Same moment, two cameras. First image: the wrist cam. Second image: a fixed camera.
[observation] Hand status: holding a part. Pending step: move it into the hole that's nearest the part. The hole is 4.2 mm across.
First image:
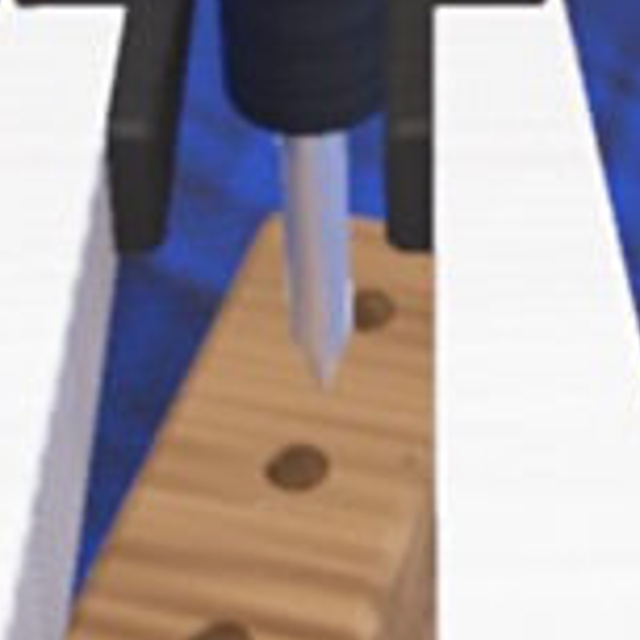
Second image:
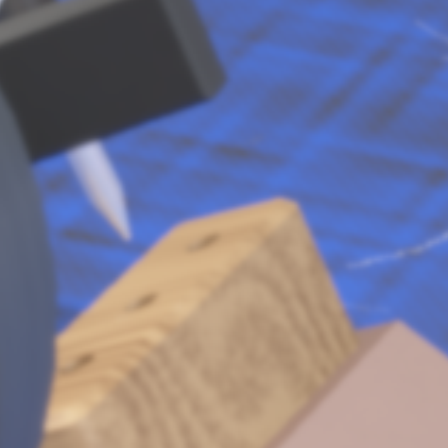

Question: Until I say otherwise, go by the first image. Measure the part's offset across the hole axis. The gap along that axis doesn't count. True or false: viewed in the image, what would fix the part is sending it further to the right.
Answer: False

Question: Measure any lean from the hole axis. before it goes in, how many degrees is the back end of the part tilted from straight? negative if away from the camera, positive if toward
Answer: +3°

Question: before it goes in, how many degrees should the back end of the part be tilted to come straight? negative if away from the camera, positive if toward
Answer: -3°

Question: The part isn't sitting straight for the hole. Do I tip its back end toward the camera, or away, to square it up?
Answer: Away
